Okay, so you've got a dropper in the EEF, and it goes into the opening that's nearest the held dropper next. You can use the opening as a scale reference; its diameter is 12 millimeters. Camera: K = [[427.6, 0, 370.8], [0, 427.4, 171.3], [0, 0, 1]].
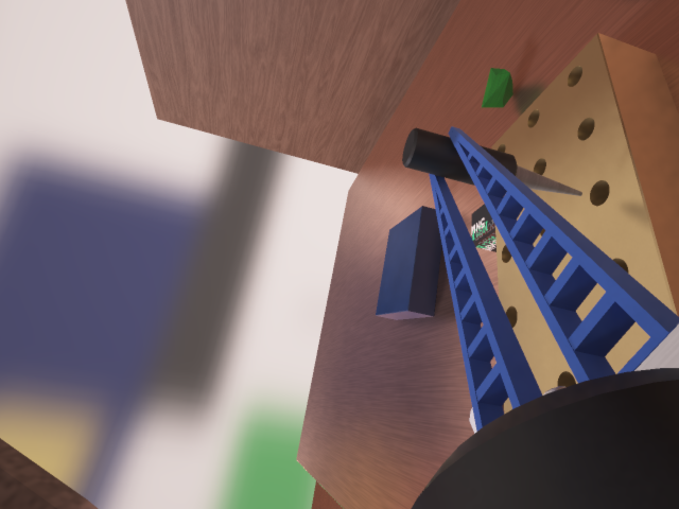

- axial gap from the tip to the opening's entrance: 11.0 mm
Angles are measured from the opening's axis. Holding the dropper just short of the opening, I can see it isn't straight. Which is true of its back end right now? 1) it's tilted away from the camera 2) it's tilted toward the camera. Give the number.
1
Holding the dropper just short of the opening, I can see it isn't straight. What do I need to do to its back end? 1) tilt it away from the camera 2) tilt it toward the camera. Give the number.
2
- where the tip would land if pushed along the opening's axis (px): [602, 200]
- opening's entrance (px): [599, 193]
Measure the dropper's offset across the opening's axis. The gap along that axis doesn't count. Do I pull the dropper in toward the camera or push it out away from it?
Push it out away from the camera, 3.2 mm.
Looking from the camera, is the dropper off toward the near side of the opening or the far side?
Near side
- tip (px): [580, 193]
